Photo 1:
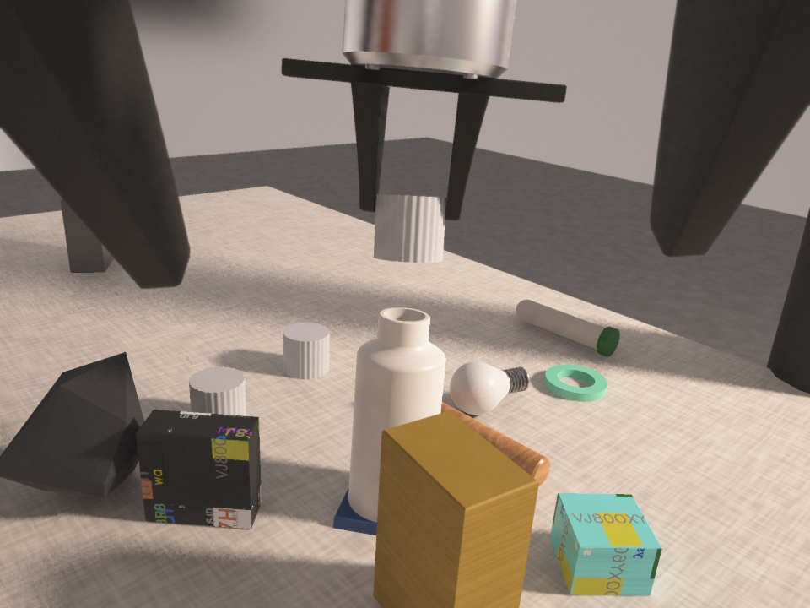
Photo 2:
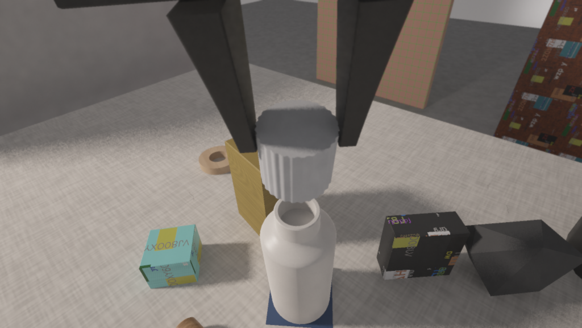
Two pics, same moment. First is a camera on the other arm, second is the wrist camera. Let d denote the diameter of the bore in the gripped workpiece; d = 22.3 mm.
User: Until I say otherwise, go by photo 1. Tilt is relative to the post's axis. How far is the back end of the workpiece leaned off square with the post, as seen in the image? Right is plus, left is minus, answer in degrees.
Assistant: -2°

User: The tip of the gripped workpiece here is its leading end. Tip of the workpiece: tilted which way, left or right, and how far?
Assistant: 2° to the right
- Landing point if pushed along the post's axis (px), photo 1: (403, 314)
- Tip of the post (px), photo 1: (404, 314)
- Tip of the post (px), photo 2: (297, 209)
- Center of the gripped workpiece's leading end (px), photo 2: (296, 173)
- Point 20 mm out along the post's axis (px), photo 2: (295, 178)
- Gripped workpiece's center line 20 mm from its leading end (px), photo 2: (296, 136)

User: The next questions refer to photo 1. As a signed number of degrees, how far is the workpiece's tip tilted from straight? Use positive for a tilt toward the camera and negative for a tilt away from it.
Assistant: +7°

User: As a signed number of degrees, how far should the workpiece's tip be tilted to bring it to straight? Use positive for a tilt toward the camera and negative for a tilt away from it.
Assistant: -7°
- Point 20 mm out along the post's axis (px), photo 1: (408, 266)
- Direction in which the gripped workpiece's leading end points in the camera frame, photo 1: [-0.05, 0.99, 0.16]
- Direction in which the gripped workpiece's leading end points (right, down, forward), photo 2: [0.01, 0.64, 0.77]
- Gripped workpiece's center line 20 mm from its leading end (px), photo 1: (410, 207)
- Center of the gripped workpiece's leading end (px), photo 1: (408, 258)
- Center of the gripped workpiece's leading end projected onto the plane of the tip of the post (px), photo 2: (298, 210)
